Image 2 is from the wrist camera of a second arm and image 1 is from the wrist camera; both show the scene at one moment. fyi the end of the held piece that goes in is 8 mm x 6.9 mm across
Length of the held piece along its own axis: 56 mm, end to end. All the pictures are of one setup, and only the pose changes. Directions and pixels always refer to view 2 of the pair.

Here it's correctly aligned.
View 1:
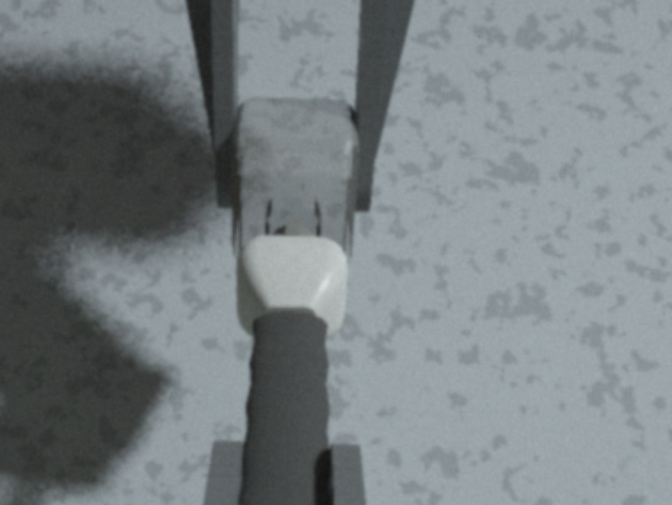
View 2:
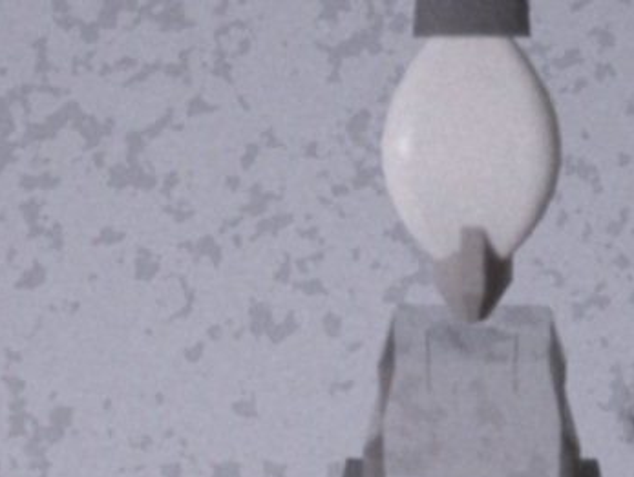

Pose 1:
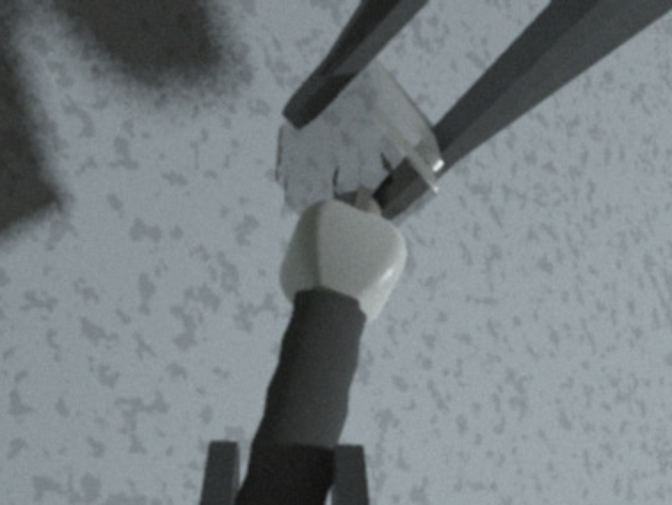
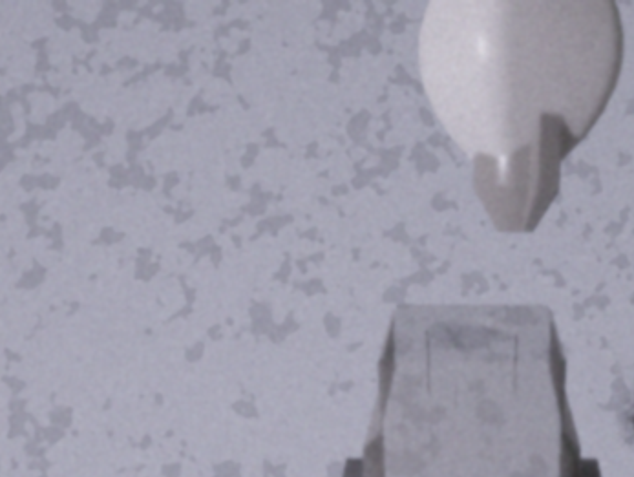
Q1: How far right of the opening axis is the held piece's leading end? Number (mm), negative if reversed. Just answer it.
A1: 3.5
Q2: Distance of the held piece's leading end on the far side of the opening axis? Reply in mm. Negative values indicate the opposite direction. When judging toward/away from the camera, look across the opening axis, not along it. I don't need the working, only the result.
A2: -1.7
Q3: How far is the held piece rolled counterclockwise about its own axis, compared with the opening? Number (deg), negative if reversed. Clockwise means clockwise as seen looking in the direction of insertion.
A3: 29
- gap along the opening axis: 8.6 mm

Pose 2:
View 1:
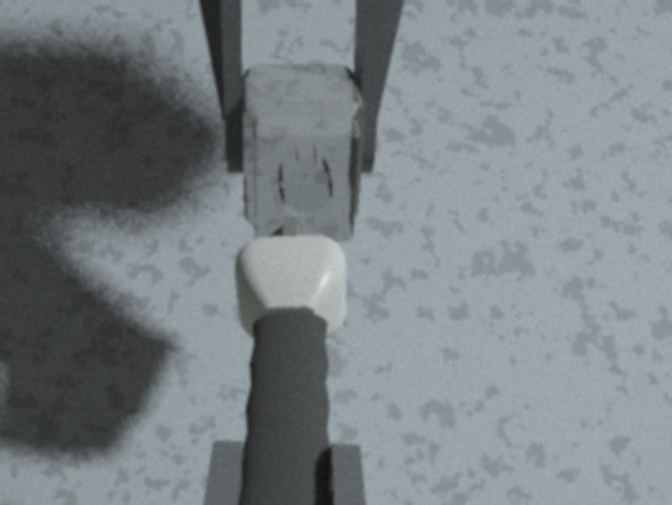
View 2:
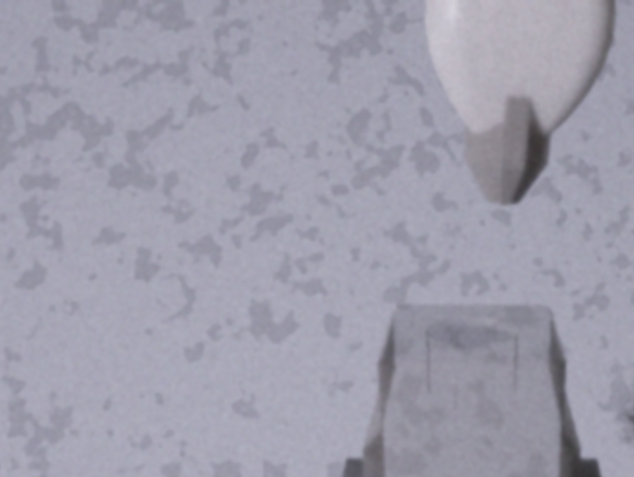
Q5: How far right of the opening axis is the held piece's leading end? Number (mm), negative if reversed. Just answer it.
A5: 2.5
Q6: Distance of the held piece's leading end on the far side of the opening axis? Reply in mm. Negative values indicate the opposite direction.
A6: 1.3
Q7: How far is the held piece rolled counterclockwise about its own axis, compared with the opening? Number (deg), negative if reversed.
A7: 4
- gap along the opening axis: 10.6 mm

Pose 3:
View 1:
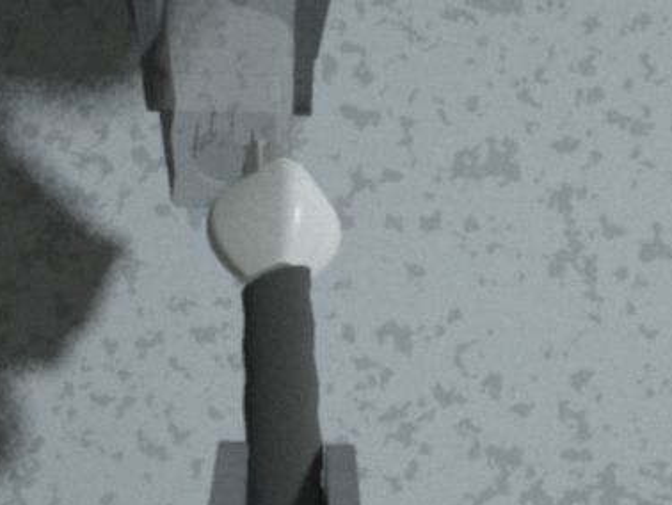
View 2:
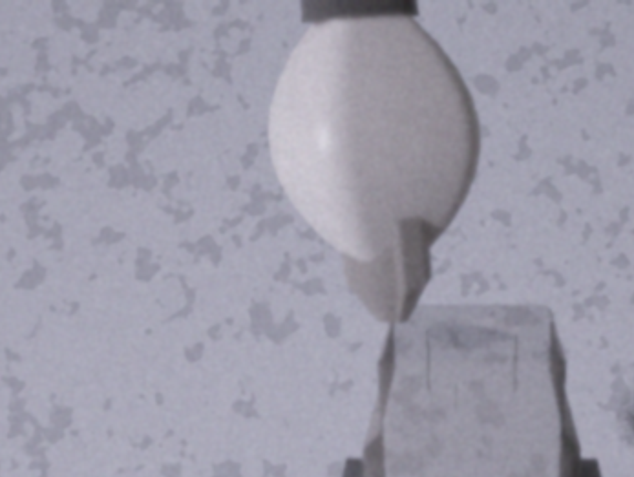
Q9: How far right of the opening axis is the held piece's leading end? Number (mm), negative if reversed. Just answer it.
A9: -6.5
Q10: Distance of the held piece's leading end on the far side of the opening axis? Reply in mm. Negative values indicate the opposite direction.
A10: -4.1
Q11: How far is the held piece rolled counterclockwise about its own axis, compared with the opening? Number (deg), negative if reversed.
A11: 31
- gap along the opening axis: 2.3 mm

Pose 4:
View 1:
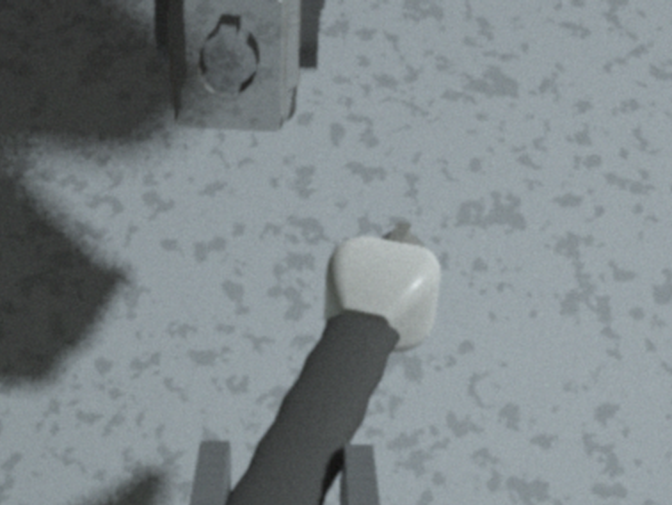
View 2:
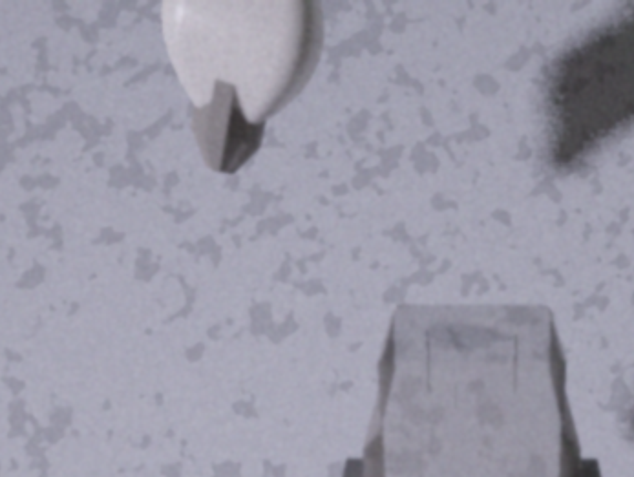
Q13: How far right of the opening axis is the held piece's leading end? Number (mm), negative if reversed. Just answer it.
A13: -22.0
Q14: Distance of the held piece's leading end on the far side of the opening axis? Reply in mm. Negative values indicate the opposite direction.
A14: 22.1
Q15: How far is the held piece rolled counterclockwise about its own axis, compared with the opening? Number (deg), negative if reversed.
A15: 0
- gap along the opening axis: 10.8 mm

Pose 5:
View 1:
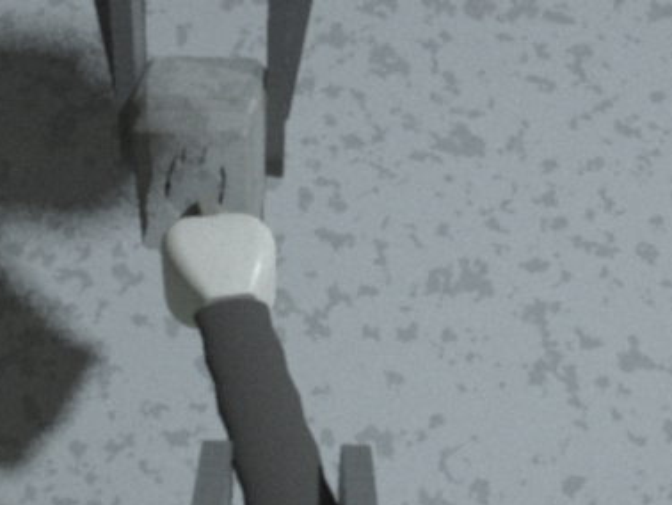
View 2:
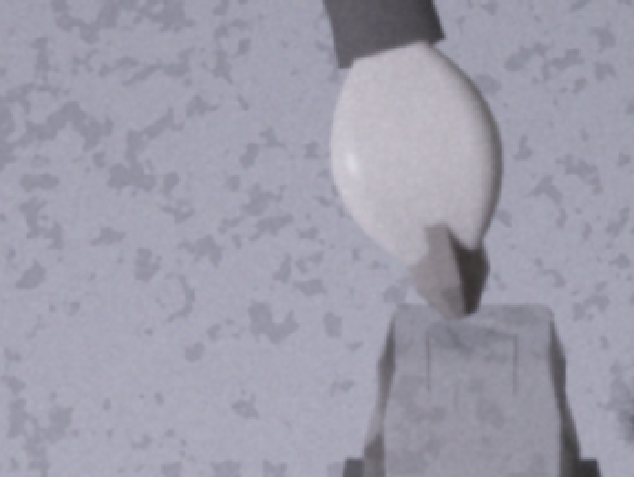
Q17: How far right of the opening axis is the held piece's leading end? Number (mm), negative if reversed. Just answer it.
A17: -0.9
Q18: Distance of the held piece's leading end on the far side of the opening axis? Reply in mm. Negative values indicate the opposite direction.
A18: 2.0
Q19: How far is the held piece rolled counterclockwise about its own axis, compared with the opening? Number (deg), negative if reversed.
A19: 0
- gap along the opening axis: 0.7 mm
